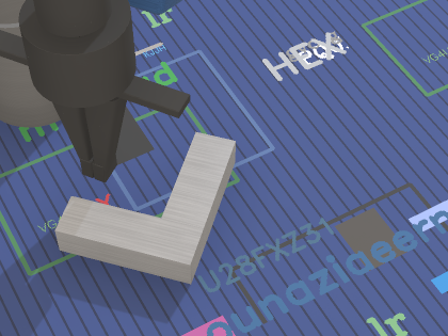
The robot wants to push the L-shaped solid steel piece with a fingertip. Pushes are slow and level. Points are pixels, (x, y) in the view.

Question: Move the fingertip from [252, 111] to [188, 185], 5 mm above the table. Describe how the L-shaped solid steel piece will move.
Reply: It slides along with almost no turn.
